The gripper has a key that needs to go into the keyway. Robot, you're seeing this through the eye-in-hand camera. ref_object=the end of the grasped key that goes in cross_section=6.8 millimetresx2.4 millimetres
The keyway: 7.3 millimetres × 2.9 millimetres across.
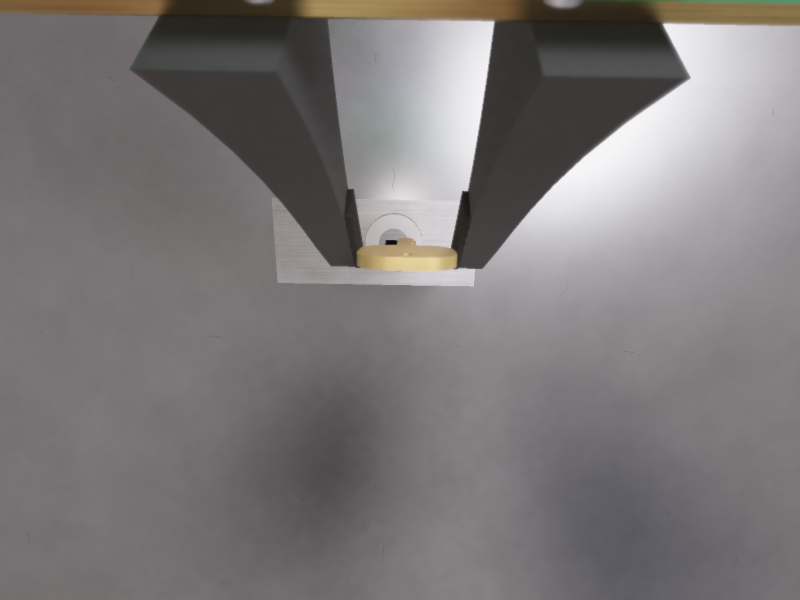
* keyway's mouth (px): (393, 243)
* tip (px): (407, 240)
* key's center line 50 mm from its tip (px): (406, 259)
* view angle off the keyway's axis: 6°
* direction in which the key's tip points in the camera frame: [0.01, -0.25, 0.97]
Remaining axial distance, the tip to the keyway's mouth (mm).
Unclear from nearly end-on: about 2 to 20 mm. A side view would help.
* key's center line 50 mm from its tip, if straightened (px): (406, 259)
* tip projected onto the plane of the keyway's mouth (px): (407, 238)
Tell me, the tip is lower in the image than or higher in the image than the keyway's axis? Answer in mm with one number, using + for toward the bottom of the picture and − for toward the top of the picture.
-2.3
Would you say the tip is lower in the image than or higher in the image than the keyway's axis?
higher
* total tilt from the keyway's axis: 0°
